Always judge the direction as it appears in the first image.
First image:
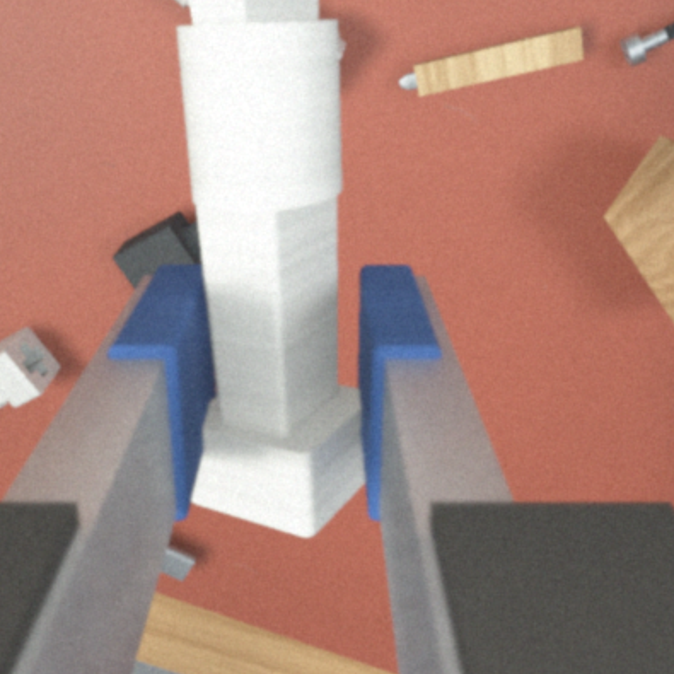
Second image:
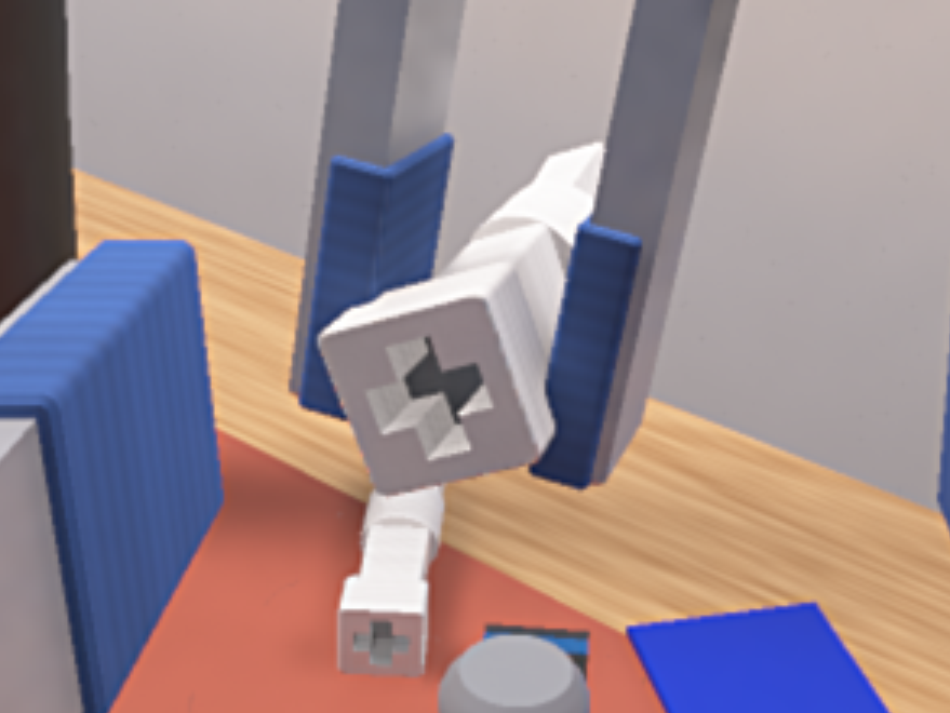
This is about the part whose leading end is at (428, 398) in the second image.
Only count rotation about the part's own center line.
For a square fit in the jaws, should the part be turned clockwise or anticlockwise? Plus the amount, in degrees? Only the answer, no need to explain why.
30° anticlockwise
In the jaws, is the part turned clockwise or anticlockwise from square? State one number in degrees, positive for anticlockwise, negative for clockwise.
-30
